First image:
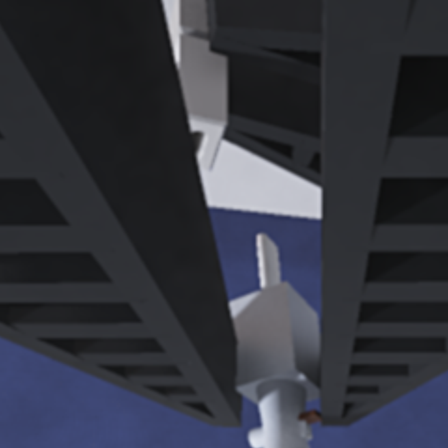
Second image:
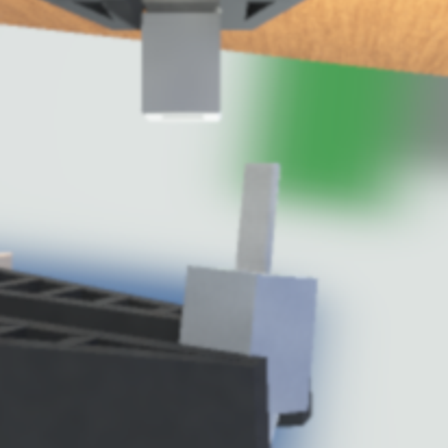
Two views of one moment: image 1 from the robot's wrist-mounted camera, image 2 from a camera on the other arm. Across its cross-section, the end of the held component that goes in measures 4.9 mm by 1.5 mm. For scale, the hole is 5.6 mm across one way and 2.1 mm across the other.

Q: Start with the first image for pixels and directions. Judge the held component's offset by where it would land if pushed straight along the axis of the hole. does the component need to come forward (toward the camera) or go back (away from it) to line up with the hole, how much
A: forward, 13 mm
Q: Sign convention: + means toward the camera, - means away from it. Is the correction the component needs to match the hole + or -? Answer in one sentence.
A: The correction is +.
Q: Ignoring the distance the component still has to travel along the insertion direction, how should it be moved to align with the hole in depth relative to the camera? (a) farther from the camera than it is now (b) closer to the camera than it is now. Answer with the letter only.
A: b
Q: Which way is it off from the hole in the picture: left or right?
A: Right
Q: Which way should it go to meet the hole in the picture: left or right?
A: Left
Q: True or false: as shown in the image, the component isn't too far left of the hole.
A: True
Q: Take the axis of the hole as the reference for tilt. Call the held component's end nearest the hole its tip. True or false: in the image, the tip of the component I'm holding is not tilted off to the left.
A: False
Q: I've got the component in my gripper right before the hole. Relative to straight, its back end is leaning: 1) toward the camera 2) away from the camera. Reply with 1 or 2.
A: 1
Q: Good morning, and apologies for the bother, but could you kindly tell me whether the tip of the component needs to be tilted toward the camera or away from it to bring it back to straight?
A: Toward
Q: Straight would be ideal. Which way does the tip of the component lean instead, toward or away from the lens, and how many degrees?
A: Away from the lens, 5°
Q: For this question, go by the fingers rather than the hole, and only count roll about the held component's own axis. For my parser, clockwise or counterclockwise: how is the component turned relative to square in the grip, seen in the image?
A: counterclockwise
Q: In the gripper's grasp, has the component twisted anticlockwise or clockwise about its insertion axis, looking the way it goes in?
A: Anticlockwise
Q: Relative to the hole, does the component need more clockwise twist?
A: Yes.
